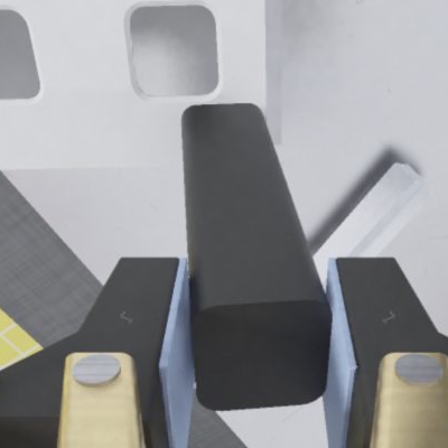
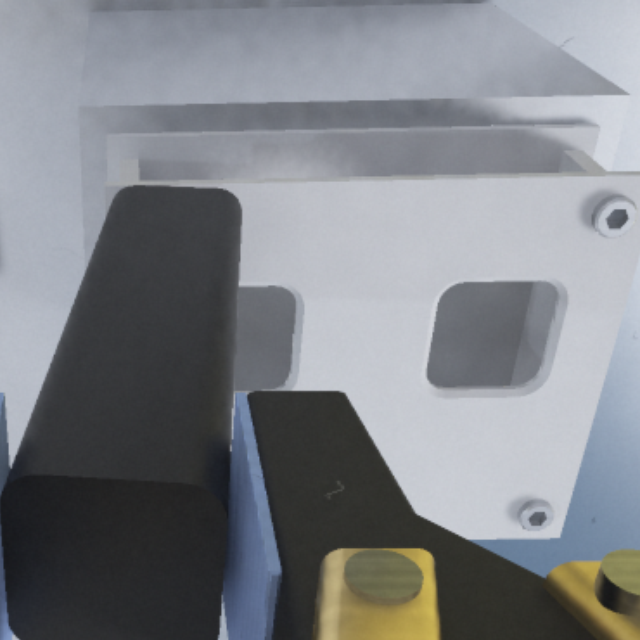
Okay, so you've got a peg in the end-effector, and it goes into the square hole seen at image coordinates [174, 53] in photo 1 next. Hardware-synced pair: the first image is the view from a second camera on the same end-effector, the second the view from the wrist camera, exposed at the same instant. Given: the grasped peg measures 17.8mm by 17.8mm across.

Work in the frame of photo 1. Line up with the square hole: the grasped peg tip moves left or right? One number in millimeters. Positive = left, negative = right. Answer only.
14.7

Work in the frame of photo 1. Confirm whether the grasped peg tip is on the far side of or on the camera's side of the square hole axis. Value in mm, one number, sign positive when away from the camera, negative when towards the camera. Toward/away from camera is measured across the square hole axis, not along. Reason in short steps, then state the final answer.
Photo 1: leading end at (223, 144), square hole at (174, 53)
Photo 2: leading end at (174, 251), square hole at (235, 344)
Let g be the gap along the axis, d the offset away from photo 1's camera, and s the offset to the right in photo 1
s ≈ 14.7 mm
In photo 1 it looks 11.5 mm out along the axis: 0.24 g + 0.95 d - 0.2 s = 11.5
In photo 2 it looks -14.2 mm out along the axis: 0.46 g - 0.76 d - 0.46 s = -14.2
Solving: g = 6.3 mm, d = 13.6 mm
Answer: 13.6

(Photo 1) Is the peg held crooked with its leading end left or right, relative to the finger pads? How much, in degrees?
6° left

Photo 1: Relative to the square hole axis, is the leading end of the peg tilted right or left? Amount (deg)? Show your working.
Leading end at (223, 144)
50 mm back along its center line: (245, 263)
If it were straight, that would be at (209, 255)
The difference has a component of 36.6 px right
At about 6.34 px/mm, that's 36.6 / 6.34 = 5.8 mm
Its back end leans asin(5.8 / 50) = 7° that way, so its leading end points left
Answer: 7° left

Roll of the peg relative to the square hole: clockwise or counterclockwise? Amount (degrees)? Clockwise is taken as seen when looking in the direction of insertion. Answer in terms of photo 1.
1° clockwise

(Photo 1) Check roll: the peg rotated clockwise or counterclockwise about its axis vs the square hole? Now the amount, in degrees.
1° clockwise
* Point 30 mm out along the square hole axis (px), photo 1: (156, 94)
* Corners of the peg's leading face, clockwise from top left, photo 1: (179, 105), (263, 102), (263, 180), (185, 184)
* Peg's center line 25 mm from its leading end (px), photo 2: (160, 325)
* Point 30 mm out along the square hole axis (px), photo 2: (256, 450)
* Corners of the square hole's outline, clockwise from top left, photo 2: (176, 290), (299, 287), (290, 395), (175, 397)
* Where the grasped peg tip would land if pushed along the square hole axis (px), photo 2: (172, 234)
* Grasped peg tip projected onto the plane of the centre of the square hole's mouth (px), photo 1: (224, 135)
